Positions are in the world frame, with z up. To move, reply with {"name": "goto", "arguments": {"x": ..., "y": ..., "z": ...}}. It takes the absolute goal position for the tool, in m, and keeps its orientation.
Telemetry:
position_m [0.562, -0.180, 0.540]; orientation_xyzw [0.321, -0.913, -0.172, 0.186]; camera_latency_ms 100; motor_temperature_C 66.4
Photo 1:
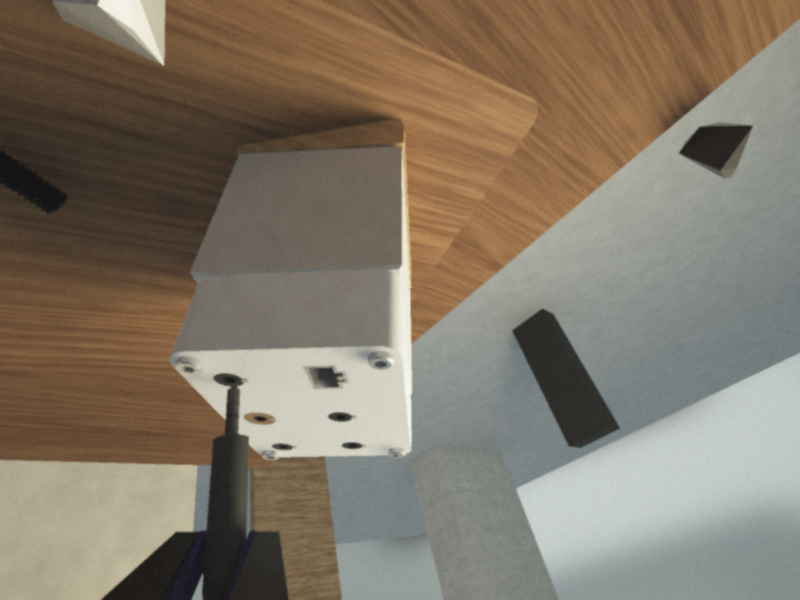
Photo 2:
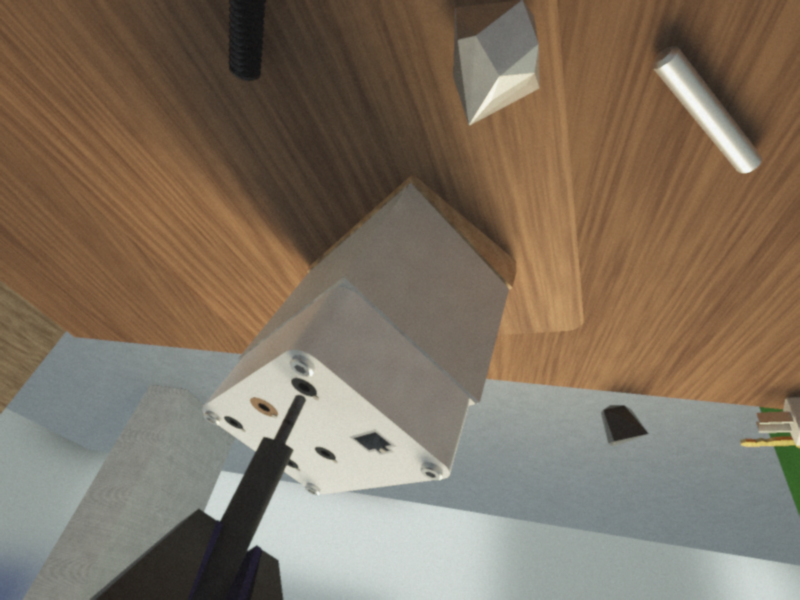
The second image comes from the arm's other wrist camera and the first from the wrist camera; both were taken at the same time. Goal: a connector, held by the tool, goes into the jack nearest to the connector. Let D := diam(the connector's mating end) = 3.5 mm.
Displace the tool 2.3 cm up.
{"name": "goto", "arguments": {"x": 0.562, "y": -0.180, "z": 0.563}}
